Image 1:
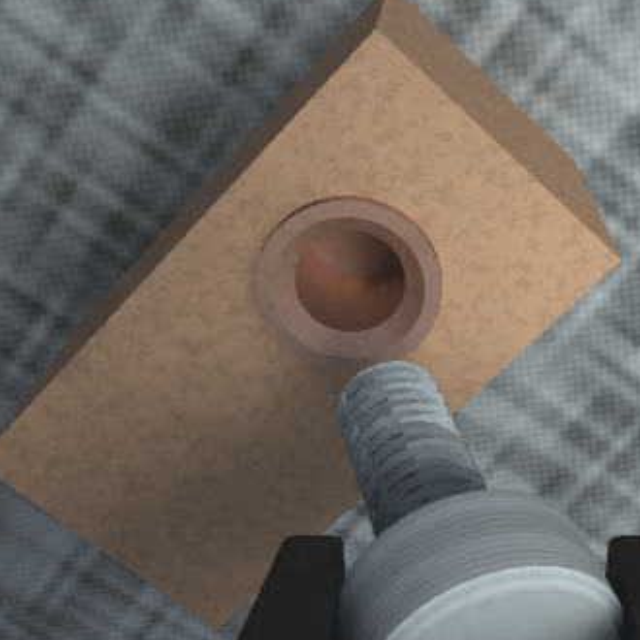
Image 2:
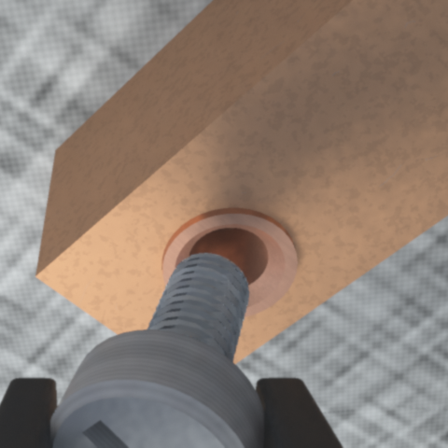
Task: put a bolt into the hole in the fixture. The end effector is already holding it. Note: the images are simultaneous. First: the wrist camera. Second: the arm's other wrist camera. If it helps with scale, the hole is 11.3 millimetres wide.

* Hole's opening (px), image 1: (348, 289)
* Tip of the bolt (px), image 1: (386, 403)
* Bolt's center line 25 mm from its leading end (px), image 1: (470, 607)
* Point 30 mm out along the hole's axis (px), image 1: (319, 451)
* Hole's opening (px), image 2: (229, 268)
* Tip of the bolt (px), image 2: (210, 286)
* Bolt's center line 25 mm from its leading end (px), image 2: (162, 423)
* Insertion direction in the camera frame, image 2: [0.00, -0.52, 0.85]
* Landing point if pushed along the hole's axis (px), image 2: (202, 231)
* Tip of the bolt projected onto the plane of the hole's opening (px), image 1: (391, 347)

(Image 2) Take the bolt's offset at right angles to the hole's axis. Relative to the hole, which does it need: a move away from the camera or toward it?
away

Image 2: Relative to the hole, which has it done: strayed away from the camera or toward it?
toward

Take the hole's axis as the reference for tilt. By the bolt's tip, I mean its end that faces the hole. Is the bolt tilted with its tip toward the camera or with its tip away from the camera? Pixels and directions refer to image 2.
It's tilted 11° with its tip away from the camera.

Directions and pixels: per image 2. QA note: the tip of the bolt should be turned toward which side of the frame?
Left

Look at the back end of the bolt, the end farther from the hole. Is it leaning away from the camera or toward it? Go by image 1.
Away

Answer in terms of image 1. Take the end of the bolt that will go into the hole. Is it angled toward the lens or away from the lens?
Toward the lens
